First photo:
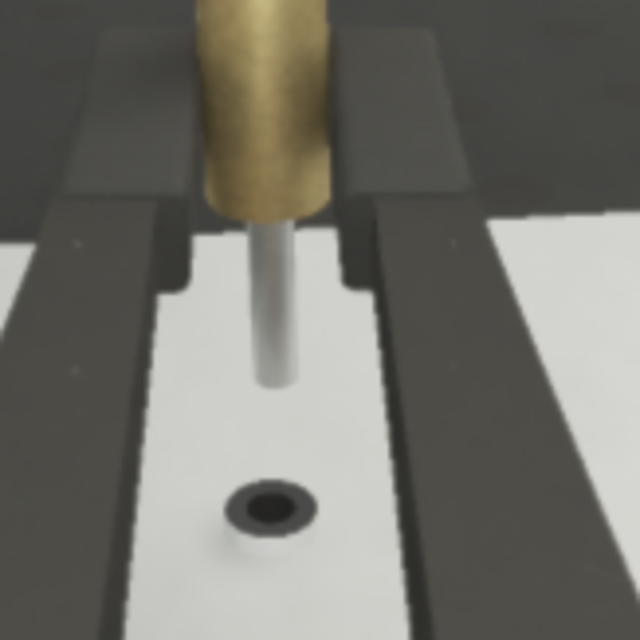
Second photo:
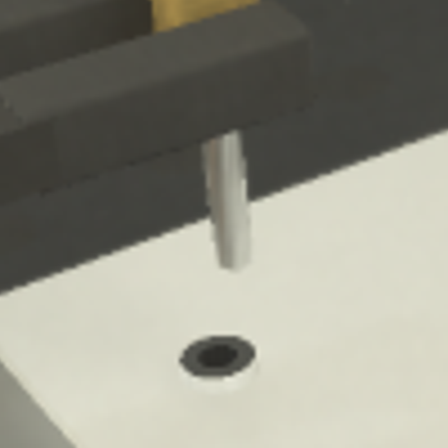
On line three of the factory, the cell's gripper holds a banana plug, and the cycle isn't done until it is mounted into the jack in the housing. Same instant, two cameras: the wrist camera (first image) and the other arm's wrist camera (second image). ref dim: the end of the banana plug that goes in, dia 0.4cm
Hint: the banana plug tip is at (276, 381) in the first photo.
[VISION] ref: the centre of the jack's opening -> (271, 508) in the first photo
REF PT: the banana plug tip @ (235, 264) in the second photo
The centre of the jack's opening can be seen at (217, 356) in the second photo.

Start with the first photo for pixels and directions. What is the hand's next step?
Shift the banana plug 0.7 mm left and 3.1 mm towards the camera. Then slide it straight in.
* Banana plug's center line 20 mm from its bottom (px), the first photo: (268, 172)
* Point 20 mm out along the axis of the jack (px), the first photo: (266, 309)
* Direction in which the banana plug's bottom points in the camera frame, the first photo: [0.03, 0.92, 0.40]
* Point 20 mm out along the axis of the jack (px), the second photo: (196, 195)
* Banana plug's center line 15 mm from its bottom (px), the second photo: (220, 136)
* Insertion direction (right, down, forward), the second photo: [0.09, 0.78, 0.62]
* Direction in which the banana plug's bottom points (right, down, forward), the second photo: [0.09, 0.79, 0.60]
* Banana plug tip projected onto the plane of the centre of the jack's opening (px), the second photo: (246, 350)
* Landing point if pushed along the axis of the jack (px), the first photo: (278, 485)
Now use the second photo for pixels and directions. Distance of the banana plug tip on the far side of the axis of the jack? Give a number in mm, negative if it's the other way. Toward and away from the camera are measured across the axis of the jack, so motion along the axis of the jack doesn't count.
+0.5
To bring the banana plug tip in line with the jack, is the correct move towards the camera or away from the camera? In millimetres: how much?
0.5 mm towards
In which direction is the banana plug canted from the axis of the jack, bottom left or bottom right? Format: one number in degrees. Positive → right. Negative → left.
0
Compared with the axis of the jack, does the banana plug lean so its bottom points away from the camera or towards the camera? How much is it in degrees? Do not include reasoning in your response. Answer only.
1 degree towards
